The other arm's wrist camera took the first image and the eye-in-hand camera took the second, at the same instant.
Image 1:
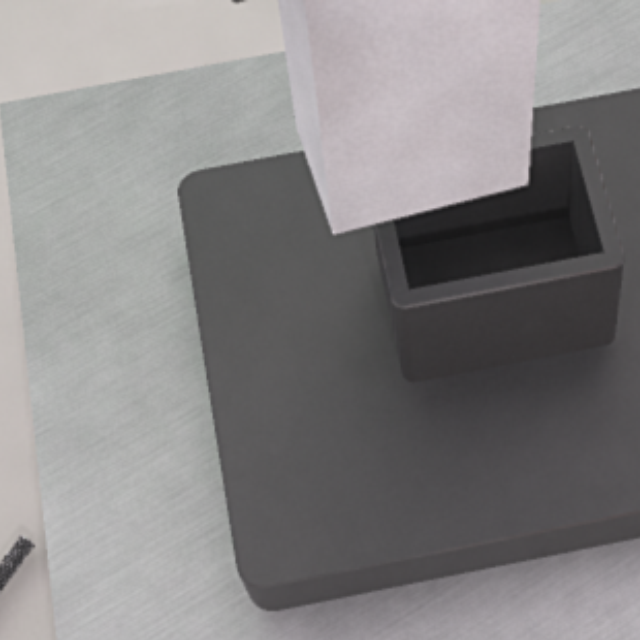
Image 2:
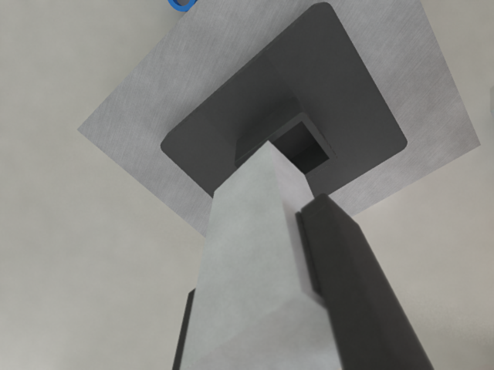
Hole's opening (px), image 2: (285, 161)
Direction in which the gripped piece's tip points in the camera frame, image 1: [-0.01, 0.41, 0.91]
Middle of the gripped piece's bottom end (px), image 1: (411, 155)

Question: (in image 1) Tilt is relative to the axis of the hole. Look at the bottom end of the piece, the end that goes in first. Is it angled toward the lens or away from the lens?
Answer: toward
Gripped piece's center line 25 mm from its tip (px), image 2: (261, 210)
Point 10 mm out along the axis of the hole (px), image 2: (287, 170)
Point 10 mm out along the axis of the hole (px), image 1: (491, 183)

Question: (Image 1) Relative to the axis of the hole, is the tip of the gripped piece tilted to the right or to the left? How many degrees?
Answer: Left, 2°

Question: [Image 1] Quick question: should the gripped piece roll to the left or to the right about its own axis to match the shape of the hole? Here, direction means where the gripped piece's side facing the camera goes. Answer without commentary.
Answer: Left

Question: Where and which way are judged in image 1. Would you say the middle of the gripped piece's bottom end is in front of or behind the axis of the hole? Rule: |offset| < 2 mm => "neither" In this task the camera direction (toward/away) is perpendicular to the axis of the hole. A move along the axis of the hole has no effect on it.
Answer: Behind

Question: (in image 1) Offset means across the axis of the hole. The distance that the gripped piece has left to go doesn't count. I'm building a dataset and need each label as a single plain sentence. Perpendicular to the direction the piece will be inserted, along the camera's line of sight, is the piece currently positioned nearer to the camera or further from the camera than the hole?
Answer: It is positioned further from the camera.
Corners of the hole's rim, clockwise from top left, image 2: (241, 164), (301, 120), (329, 158), (271, 196)
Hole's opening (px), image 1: (492, 213)
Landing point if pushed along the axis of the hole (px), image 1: (416, 202)
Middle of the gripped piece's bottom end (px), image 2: (258, 183)
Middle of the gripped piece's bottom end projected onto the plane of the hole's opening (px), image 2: (257, 169)
